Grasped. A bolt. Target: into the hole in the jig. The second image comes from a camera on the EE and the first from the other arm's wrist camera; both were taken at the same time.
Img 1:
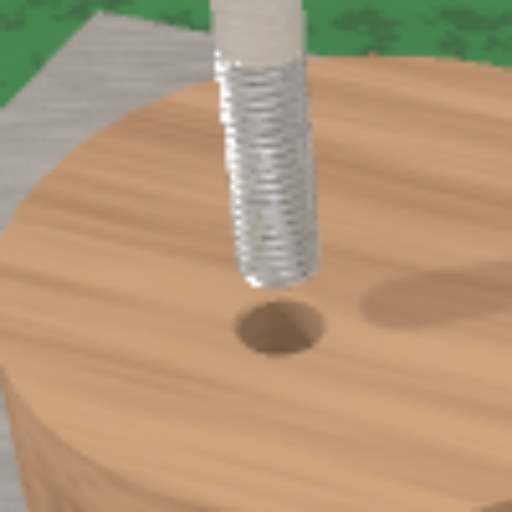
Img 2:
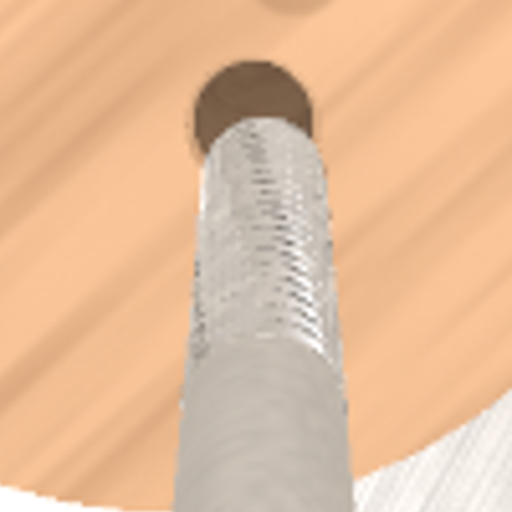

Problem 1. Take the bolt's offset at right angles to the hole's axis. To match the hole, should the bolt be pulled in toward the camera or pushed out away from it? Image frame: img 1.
Pushed out
